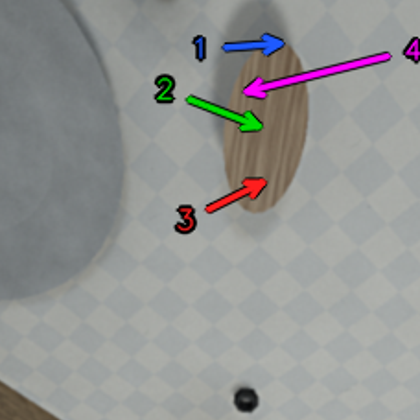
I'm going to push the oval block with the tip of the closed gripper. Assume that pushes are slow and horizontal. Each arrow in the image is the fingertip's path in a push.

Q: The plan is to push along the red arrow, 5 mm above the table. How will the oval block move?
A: It slides, and turns counterclockwise by about 25° (seen from above).
